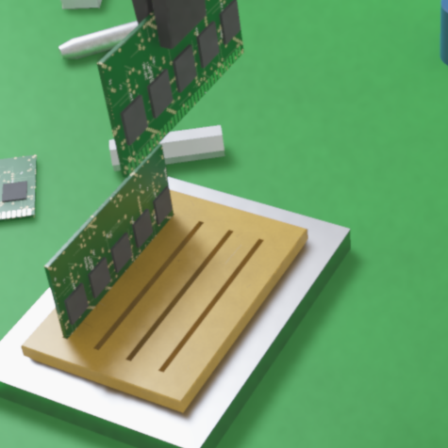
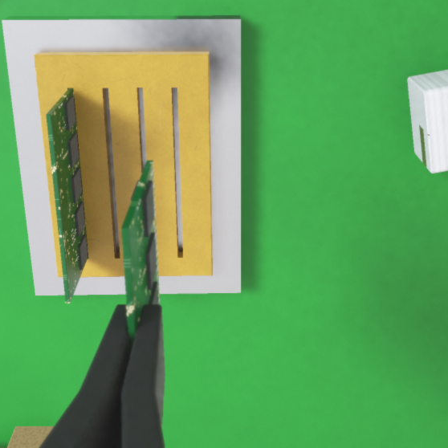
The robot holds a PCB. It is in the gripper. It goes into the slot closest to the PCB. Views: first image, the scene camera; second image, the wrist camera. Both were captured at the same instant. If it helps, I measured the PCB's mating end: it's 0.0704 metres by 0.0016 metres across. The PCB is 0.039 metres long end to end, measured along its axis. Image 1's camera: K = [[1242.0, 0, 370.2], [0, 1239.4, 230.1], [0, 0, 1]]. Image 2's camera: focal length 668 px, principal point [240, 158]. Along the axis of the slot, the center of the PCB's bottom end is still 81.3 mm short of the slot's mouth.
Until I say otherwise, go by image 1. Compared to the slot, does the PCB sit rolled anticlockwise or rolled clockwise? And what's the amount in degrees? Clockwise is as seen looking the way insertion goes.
0 deg

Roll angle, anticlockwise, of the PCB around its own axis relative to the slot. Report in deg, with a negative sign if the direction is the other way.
0

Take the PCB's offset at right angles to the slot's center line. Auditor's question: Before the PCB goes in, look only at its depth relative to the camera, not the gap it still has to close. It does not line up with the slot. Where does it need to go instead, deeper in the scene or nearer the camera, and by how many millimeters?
Nearer the camera, 1.7 mm

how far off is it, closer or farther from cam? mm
farther, 1.7 mm

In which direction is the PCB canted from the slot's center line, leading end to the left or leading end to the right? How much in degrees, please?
1 deg right

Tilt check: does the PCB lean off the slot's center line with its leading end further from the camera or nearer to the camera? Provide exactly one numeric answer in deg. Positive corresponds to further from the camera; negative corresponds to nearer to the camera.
-1

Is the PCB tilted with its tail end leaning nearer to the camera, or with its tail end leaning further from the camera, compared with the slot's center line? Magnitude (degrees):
1 deg further

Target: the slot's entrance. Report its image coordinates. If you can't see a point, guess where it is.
[213, 301]

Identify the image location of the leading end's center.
[187, 111]

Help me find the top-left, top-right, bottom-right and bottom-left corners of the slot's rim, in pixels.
[257, 239], [263, 241], [164, 370], [159, 368]

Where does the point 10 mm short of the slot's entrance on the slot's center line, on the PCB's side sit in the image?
[210, 281]

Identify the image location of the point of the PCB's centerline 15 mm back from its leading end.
[179, 70]

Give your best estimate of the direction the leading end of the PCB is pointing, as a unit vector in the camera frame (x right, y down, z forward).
[0.04, 0.75, 0.66]

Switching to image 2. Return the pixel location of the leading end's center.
[156, 280]

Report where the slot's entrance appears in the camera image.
[177, 176]

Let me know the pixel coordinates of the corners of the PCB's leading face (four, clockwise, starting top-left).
[147, 165], [153, 165], [164, 382], [158, 382]

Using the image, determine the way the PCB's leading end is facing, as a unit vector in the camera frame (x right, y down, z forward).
[0.00, -0.35, 0.94]

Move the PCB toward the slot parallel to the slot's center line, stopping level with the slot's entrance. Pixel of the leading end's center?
[175, 172]

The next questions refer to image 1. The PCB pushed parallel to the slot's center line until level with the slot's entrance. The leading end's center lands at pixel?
[214, 298]

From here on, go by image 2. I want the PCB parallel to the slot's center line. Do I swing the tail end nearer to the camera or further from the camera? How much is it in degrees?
0 deg

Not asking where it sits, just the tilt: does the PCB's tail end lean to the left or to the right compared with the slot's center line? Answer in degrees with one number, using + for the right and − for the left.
-1
